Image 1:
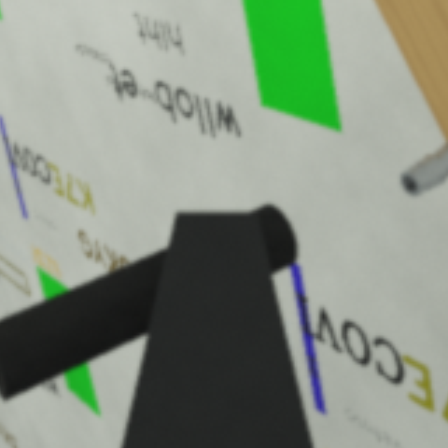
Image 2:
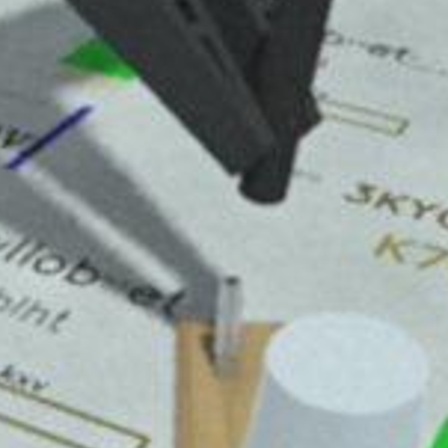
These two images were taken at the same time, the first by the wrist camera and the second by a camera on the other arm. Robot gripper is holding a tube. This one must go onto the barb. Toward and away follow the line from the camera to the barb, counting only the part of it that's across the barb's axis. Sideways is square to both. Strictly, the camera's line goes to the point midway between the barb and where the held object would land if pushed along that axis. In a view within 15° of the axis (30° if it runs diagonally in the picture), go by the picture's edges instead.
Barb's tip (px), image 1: [410, 184]
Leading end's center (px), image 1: [280, 233]
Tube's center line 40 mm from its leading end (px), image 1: [26, 349]
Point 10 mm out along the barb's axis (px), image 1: [365, 212]
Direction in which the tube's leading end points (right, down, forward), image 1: [0.85, -0.25, 0.46]
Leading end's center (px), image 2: [262, 192]
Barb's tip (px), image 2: [231, 280]
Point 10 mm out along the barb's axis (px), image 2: [234, 238]
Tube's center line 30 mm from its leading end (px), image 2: [293, 48]
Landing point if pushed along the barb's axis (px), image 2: [254, 290]
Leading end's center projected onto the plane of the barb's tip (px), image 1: [384, 171]
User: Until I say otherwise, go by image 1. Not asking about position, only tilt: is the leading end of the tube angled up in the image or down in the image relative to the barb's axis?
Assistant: Down
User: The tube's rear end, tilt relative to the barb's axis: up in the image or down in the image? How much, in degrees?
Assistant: Up, 6°
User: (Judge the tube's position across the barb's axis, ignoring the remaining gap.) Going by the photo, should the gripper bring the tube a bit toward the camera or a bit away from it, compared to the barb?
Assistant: A bit toward the camera, 3.9 mm.
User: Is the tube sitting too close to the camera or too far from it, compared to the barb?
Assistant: Too far
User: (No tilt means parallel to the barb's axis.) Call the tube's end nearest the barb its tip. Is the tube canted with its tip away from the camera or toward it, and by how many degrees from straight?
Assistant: Tip toward the camera, 5°
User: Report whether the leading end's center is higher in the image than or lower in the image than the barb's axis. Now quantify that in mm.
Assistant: Higher, 3.8 mm
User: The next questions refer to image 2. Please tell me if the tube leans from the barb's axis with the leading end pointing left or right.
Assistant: Left
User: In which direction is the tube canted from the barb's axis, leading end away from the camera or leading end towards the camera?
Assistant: Away
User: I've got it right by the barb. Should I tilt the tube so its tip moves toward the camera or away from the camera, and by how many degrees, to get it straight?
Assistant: Tip toward the camera, 5°
